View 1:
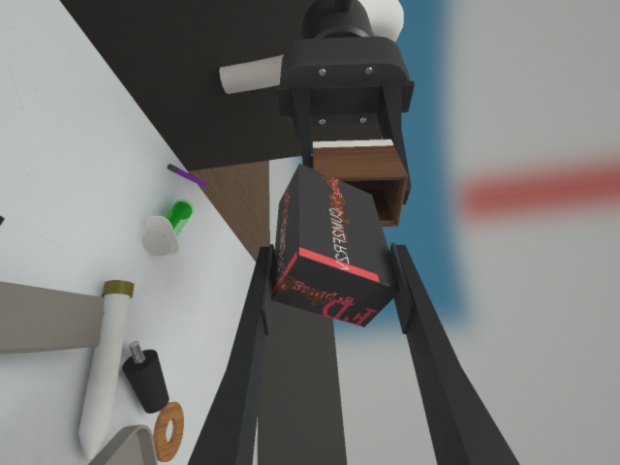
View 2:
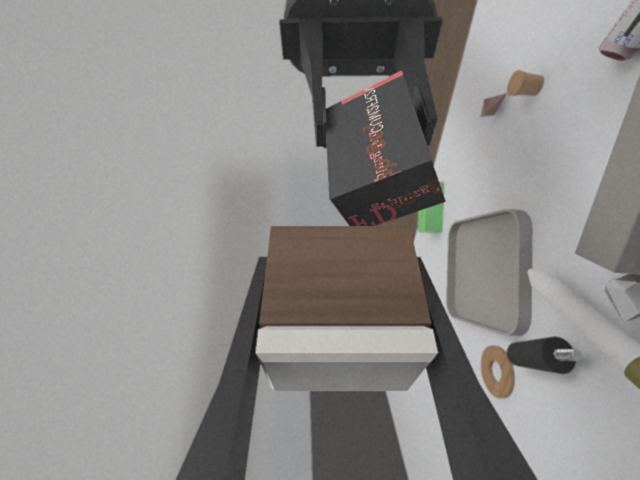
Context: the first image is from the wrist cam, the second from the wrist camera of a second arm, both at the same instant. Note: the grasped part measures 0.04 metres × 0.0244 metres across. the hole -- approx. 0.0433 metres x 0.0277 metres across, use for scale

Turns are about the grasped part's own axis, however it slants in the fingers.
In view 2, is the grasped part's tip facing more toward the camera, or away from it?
toward
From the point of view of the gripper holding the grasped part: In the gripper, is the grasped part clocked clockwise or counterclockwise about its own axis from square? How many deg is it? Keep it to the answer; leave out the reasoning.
27.4° clockwise
